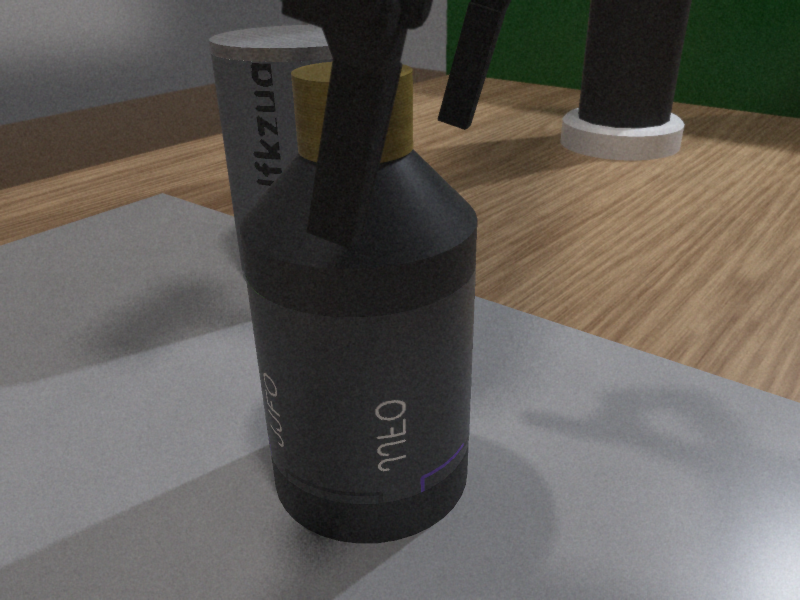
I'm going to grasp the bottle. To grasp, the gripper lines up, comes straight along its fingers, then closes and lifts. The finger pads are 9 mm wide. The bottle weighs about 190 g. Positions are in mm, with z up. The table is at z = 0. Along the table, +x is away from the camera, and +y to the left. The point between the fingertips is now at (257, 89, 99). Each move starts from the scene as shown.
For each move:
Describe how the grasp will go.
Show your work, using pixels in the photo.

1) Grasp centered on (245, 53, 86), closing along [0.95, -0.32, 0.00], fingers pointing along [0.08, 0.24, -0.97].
Open fingertips: (535, 311) and (580, 178)
Their height above the table: 86 mm
Way in: clear.
Between the pads: nothing. They close 27 mm to the side of it.
Answer: The fingers miss it, and close on air.

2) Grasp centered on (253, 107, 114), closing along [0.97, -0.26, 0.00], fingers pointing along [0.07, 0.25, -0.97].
Open fingertips: (249, 158) and (379, 75)
Their height above the table: 114 mm
Way in: clear.
The fingers overlap it by 8 mm from their tips.
Width at the pads: 28 mm
Once gripped, the pads press on it head-on.
Weight: about 190 g
Center of mass: (364, 333)
The pads can hold that.
Answer: It's held firmly, and lifts cleanly.
